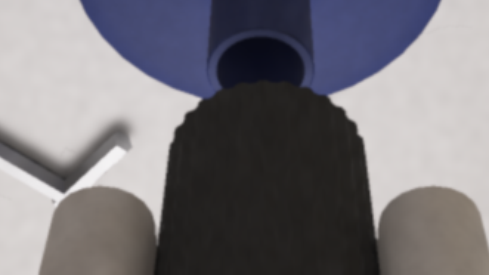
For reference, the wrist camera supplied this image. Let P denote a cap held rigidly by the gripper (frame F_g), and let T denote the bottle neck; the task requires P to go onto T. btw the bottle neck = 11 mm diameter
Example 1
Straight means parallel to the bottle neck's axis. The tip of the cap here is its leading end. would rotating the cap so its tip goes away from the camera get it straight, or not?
no
